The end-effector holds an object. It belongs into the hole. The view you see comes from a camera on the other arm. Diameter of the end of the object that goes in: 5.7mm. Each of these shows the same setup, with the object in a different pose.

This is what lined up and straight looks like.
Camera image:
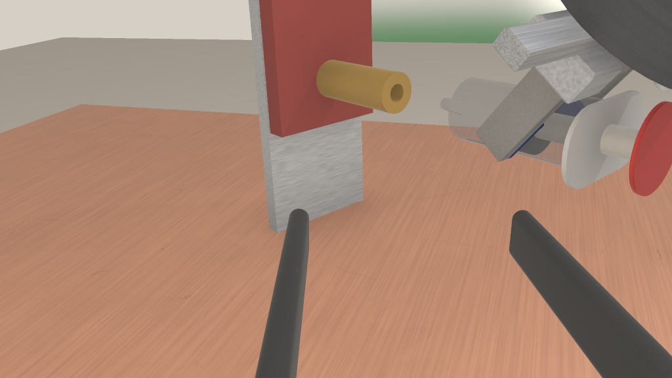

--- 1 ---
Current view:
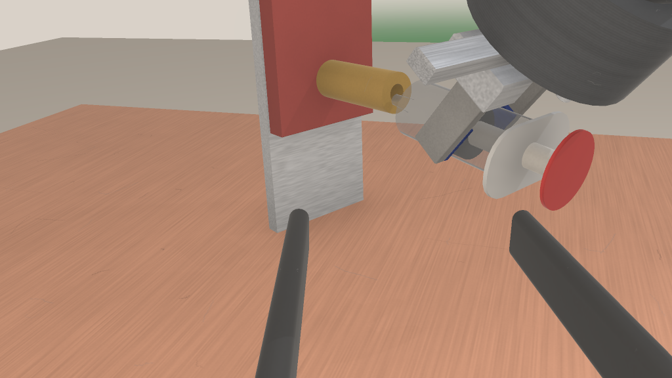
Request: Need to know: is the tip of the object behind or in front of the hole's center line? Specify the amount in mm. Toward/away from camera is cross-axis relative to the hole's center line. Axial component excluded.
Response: in front, 2 mm
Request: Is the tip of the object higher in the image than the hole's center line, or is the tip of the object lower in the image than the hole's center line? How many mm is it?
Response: lower, 3 mm
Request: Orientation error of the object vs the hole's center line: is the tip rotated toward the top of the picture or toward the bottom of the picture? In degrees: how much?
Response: up, 7.1 degrees
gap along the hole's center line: 2 mm

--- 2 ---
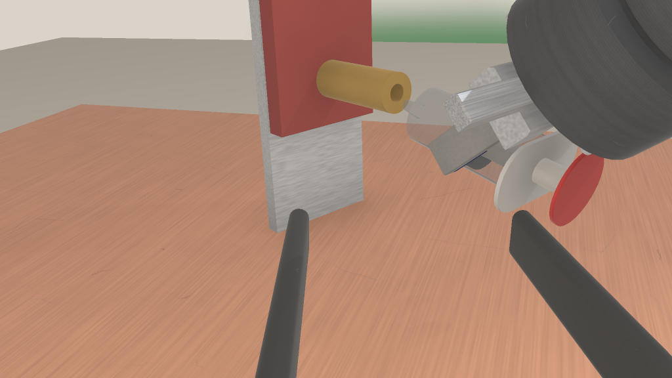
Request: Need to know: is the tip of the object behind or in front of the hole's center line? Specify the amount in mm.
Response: behind, 2 mm
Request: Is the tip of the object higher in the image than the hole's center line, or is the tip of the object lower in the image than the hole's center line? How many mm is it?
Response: lower, 4 mm
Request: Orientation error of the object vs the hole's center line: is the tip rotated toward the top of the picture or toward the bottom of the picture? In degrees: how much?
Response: up, 10.1 degrees
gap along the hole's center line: 4 mm

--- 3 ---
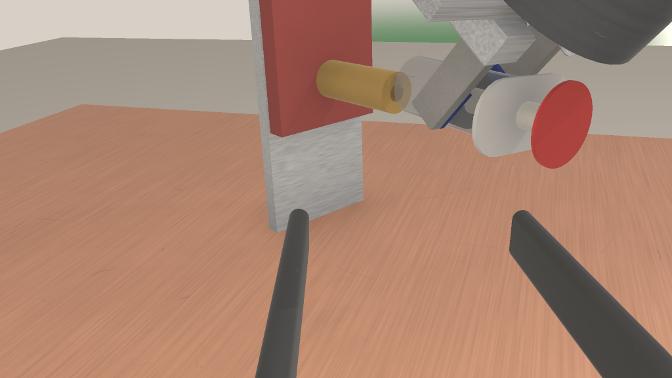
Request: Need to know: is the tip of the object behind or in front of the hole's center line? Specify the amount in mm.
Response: in front, 2 mm
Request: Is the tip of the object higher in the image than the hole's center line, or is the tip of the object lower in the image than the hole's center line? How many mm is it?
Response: higher, 5 mm
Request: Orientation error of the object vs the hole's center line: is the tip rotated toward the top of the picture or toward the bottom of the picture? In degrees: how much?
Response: up, 3.0 degrees
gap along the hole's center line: 0 mm
